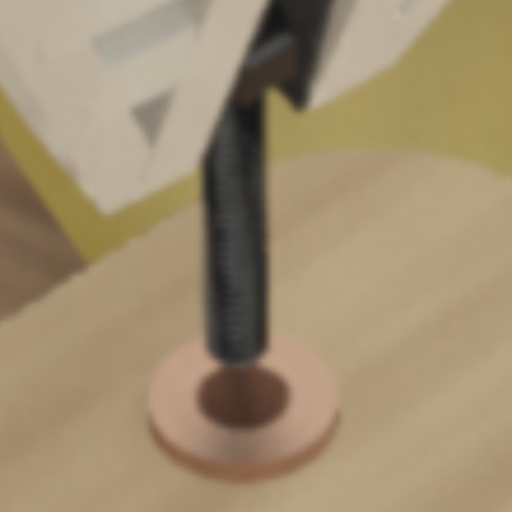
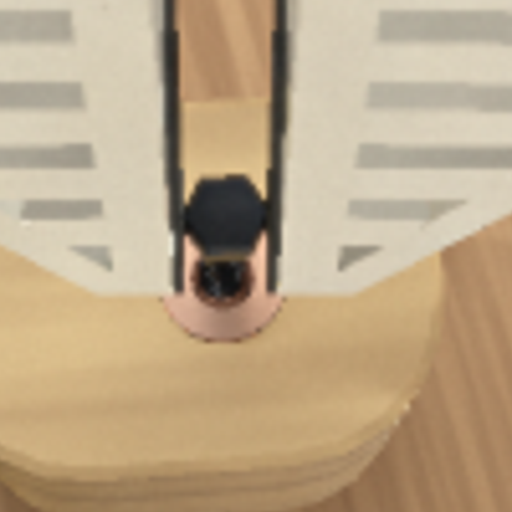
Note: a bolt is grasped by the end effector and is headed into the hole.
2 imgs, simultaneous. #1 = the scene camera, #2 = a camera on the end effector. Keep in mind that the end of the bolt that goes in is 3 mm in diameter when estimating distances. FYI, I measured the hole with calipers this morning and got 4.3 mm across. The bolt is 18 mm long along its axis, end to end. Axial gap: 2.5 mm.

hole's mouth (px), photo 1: (243, 396)
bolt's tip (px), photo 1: (237, 346)
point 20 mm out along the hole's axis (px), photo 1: (240, 42)
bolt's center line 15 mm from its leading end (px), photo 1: (232, 81)
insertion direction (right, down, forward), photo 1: [0.03, 0.60, 0.80]
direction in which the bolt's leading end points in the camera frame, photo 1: [0.03, 0.60, 0.80]
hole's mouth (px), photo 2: (222, 277)
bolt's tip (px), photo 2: (221, 278)
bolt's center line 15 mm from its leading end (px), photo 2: (225, 225)
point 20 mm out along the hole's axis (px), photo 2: (227, 205)
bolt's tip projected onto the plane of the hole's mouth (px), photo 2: (220, 286)
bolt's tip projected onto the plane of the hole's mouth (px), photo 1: (237, 388)
